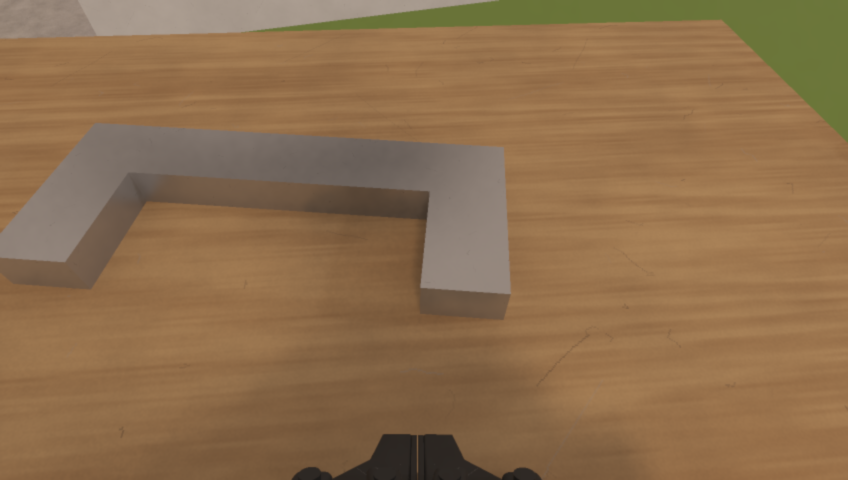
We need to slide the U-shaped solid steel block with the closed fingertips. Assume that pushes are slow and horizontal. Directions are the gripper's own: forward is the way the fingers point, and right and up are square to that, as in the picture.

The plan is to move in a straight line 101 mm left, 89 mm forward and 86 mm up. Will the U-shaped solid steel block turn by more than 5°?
Yes.
